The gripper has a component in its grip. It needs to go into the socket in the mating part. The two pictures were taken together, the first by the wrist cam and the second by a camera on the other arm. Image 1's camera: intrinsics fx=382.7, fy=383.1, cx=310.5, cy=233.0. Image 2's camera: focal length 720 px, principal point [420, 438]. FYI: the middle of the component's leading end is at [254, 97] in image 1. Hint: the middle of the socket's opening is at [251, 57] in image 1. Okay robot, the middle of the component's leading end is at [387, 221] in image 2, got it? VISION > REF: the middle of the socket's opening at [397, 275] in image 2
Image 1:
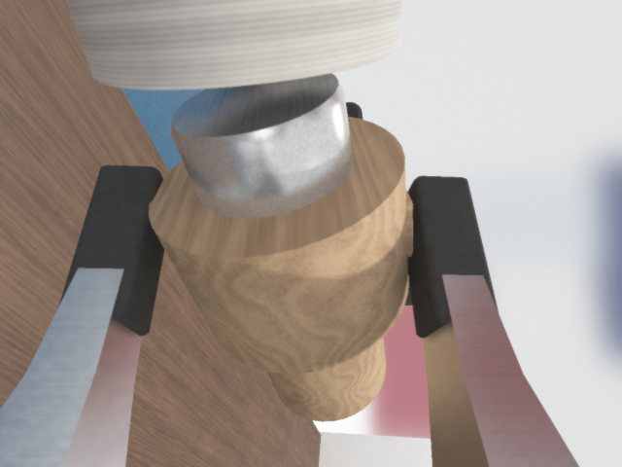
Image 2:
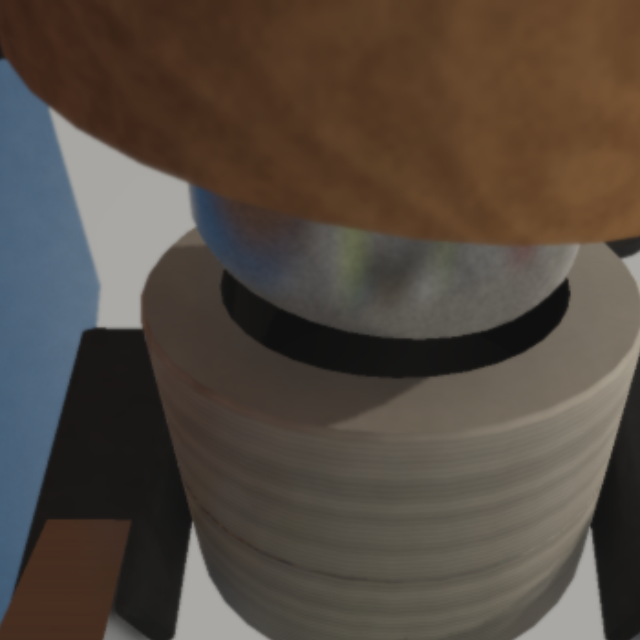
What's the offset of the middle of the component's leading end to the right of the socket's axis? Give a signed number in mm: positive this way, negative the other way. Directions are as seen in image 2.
-0.7
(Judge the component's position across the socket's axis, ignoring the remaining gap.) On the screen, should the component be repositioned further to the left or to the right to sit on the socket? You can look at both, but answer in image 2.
It should be repositioned further to the right.
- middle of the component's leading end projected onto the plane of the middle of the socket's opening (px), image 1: [248, 54]
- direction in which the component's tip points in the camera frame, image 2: [-0.15, 0.66, 0.74]
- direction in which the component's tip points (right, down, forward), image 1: [-0.18, -0.76, -0.62]
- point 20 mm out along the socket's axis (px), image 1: [271, 197]
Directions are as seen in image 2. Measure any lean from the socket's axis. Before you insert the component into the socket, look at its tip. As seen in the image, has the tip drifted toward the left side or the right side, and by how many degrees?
The left side, 6 degrees
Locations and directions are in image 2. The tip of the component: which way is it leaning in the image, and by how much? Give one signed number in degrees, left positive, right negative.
6°
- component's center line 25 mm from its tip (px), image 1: [291, 232]
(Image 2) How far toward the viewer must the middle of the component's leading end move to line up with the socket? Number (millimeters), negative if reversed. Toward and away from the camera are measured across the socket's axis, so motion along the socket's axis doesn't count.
-2.7
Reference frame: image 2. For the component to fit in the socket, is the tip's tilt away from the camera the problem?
Yes
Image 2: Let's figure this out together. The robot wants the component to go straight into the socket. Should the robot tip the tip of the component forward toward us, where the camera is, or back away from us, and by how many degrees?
Forward toward us, 7 degrees.
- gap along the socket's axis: 5.5 mm
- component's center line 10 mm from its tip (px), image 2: [407, 66]
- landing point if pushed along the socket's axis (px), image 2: [387, 293]
